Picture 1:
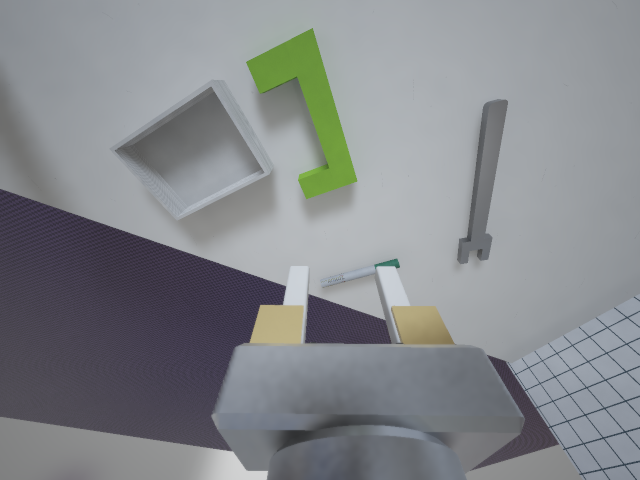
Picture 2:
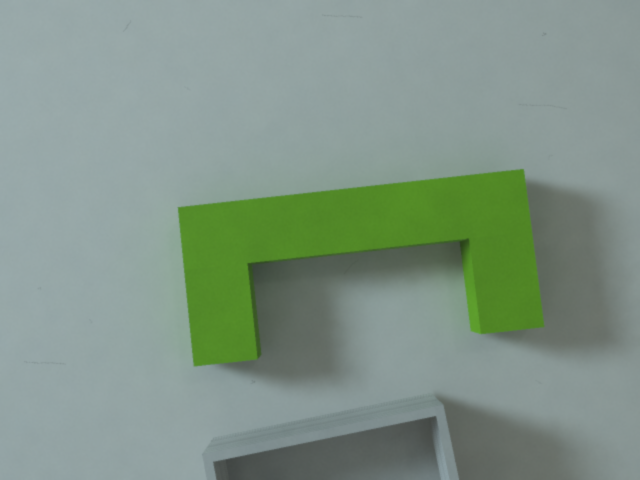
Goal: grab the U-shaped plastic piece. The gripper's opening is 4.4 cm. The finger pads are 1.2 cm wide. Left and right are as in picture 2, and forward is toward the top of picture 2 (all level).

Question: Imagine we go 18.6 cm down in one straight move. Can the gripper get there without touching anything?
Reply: No.
